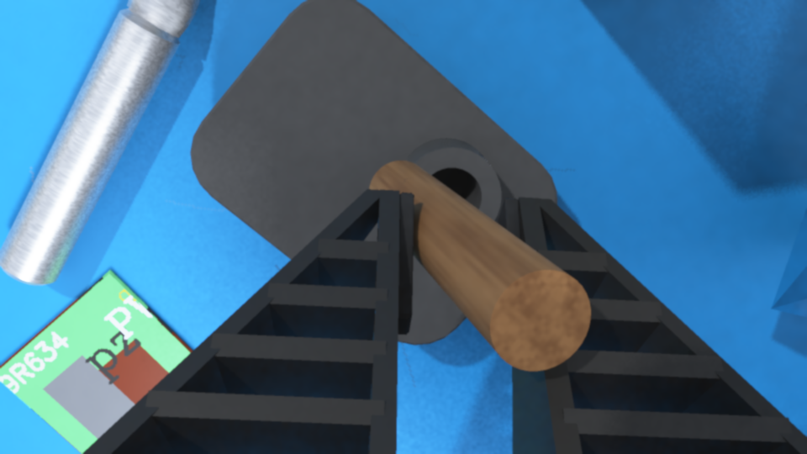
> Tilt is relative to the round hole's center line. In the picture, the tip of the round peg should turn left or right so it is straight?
right

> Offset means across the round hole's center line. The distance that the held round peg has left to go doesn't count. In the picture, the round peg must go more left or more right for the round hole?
More right

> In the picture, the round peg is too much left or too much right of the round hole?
Too much left

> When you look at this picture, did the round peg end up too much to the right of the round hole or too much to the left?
left

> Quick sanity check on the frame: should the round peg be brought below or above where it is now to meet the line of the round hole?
Below

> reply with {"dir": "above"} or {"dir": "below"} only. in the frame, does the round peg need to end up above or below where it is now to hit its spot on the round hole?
{"dir": "below"}
